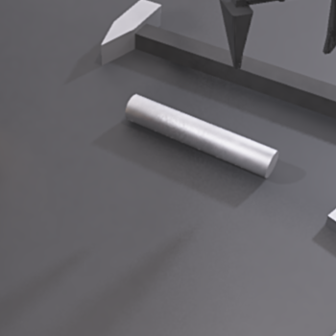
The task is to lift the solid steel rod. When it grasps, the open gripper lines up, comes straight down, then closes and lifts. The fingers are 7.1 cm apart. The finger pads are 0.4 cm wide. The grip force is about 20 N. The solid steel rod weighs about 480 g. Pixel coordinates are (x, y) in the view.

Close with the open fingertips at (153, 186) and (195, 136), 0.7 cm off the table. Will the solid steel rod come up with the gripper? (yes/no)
no
